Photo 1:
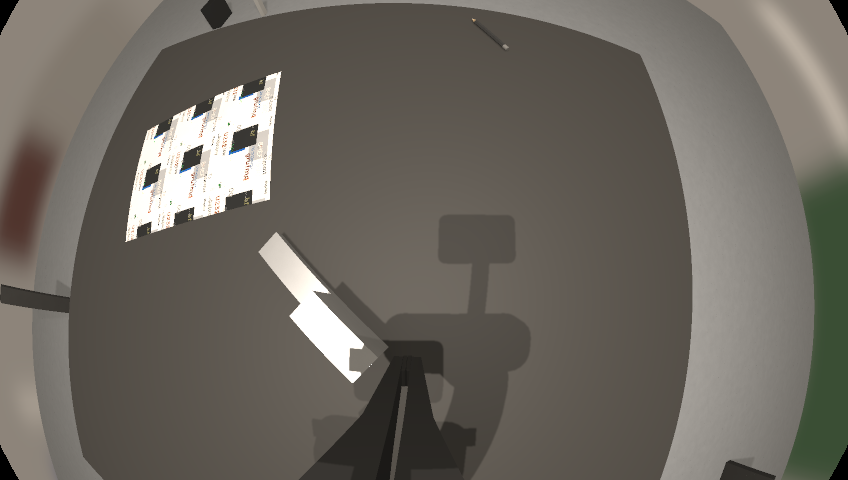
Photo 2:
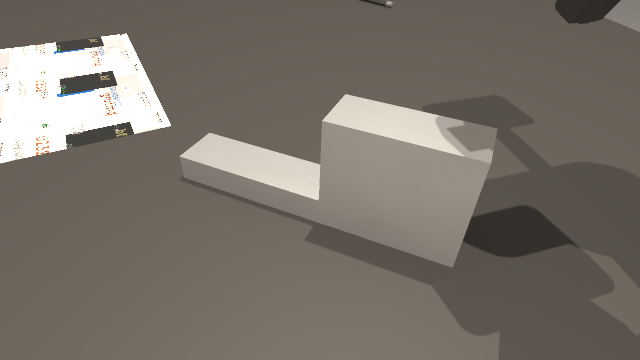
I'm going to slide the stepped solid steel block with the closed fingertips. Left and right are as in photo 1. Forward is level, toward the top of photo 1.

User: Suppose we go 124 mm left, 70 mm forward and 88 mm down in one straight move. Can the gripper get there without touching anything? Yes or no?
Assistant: No
